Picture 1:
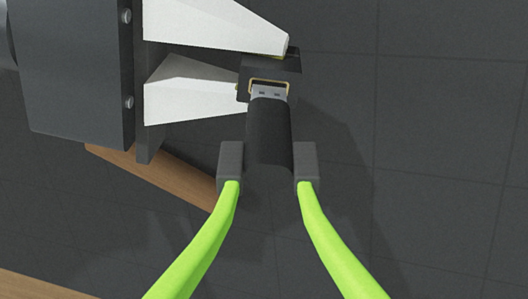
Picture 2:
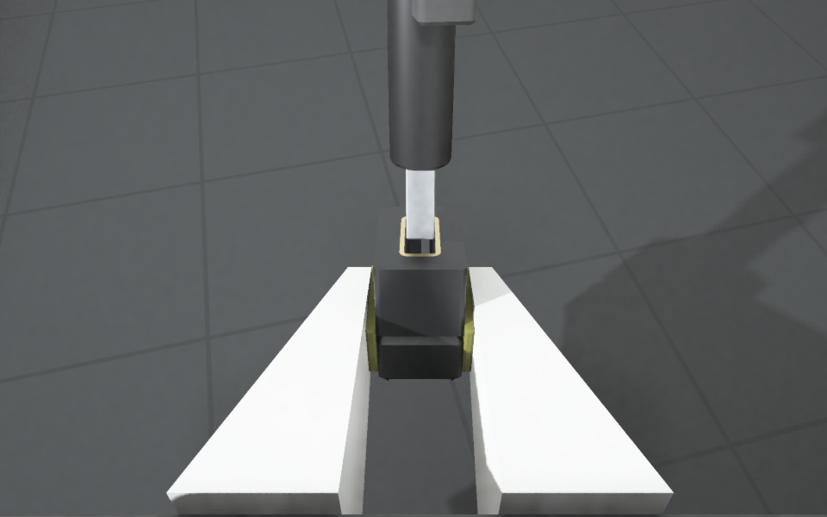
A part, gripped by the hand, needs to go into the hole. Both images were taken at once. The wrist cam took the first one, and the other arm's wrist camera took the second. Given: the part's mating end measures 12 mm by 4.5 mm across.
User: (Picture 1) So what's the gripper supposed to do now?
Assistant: It's lined up and straight, so guide it straight in.
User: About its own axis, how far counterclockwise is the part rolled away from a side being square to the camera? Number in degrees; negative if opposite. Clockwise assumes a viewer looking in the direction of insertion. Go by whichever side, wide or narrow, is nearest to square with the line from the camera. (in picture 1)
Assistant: -8
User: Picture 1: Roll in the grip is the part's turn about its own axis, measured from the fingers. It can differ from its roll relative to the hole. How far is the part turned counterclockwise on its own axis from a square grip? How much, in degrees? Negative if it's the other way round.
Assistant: -8
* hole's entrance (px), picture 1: (268, 87)
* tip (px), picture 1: (268, 91)
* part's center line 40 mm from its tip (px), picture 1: (268, 160)
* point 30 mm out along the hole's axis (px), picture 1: (268, 135)
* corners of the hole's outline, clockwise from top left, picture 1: (251, 79), (287, 83), (285, 96), (250, 92)
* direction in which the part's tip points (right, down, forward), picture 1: [0.01, -0.60, 0.80]
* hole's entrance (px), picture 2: (420, 235)
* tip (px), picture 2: (420, 222)
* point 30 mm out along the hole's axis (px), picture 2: (420, 51)
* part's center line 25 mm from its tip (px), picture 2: (421, 70)
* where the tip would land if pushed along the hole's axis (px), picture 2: (420, 235)
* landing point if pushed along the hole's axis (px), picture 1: (268, 88)
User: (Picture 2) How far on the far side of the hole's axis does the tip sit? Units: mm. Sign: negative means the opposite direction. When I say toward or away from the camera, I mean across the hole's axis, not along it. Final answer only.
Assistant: 0.0
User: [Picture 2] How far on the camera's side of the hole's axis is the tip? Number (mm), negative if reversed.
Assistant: 0.0
